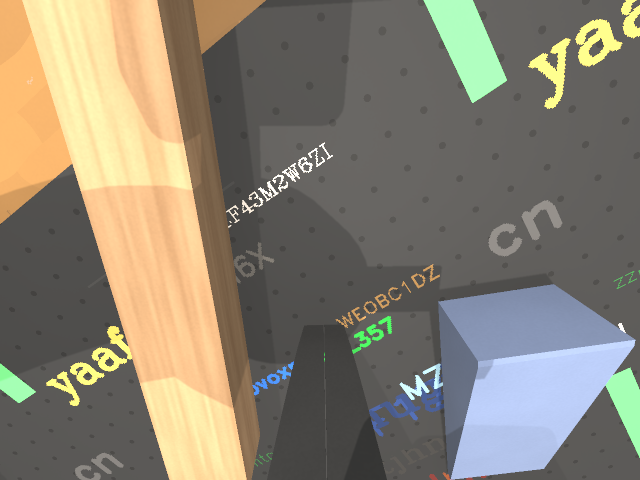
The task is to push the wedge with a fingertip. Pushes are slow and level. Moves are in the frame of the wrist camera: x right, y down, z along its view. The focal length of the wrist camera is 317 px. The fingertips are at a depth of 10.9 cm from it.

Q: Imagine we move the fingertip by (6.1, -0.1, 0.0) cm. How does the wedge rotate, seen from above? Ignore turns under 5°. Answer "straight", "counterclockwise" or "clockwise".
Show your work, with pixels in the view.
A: The push goes from (324, 330) to (501, 327).
In the view, it goes mostly right.
The center of mass is at (509, 387). Projected to the push's height, it's at (501, 376).
The push's line passes above the center of mass.
Pushing right, above the center of mass, turns it clockwise.
Answer: clockwise
